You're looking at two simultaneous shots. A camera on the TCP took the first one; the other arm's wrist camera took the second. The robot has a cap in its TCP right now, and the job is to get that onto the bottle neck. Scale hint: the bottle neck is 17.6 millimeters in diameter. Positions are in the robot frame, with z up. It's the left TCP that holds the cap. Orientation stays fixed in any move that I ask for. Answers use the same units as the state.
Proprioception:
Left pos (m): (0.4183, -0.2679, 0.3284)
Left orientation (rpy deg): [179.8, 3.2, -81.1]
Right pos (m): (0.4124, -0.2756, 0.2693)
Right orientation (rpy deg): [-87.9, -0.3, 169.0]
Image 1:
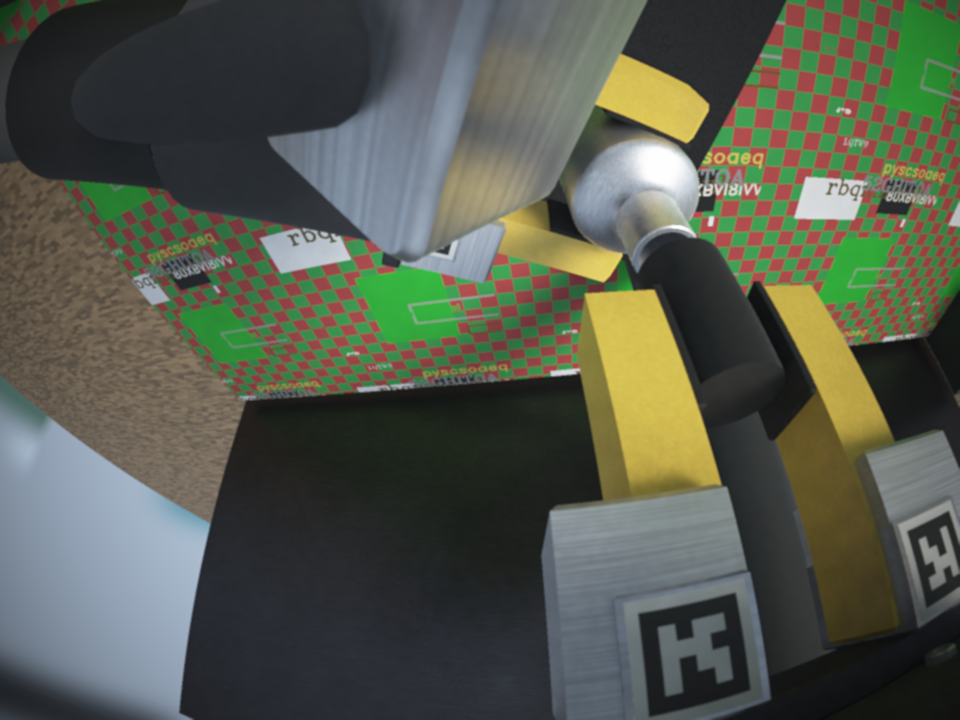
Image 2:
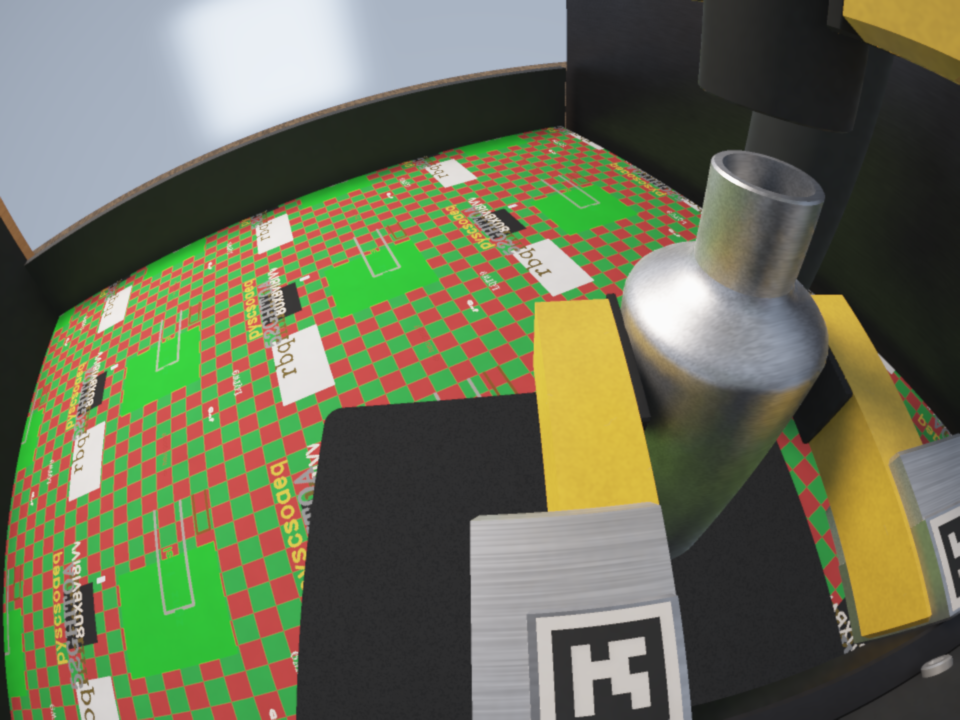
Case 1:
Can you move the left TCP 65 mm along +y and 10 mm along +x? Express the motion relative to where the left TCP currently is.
(0.0100, 0.0650, 0.0000)
